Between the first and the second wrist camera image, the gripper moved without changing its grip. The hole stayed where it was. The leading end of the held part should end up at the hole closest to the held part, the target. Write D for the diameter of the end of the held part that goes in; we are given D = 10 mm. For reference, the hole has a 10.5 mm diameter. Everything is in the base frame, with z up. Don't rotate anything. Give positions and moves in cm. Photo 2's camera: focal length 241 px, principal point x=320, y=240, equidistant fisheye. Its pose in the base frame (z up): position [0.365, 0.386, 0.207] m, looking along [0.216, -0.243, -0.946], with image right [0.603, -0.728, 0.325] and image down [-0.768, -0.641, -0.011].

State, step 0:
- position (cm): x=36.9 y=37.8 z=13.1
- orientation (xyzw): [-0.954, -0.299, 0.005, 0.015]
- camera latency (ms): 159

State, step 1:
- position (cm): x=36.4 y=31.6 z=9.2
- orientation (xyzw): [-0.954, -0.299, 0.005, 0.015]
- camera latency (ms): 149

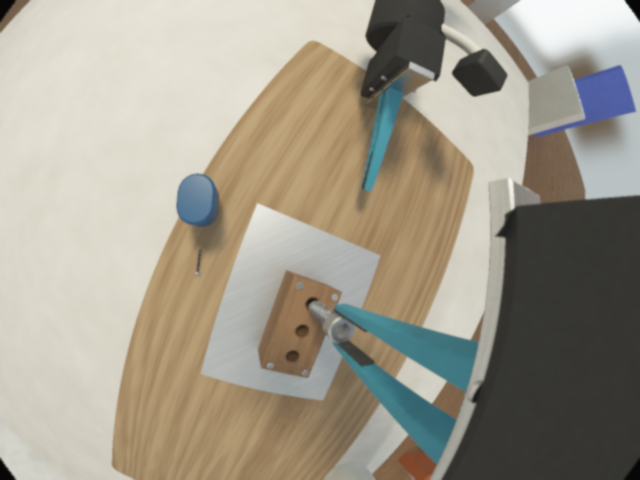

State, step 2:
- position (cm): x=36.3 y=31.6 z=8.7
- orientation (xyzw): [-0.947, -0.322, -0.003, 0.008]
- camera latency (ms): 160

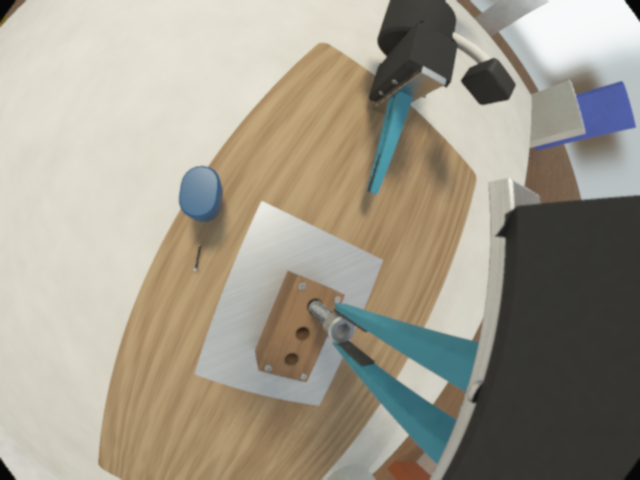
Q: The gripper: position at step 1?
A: x=36.4 y=31.6 z=9.2
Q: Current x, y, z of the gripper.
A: x=36.3 y=31.6 z=8.7
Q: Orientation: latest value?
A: [-0.947, -0.322, -0.003, 0.008]
